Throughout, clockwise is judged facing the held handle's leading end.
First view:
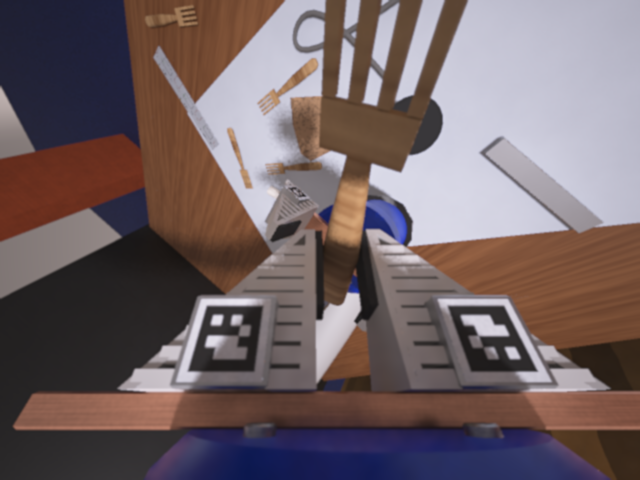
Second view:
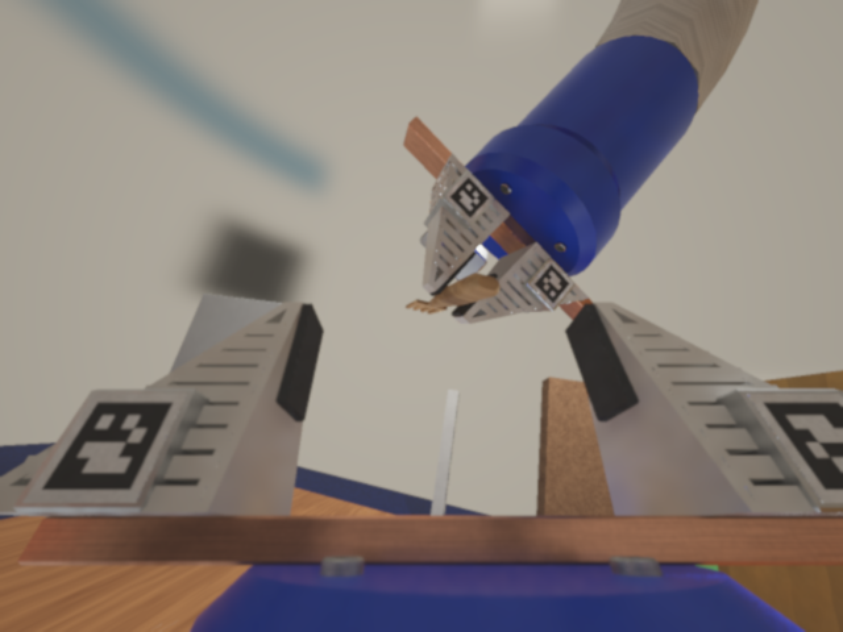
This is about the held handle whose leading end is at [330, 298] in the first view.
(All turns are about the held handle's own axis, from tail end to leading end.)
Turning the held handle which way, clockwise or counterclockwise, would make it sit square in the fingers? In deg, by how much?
29 deg clockwise
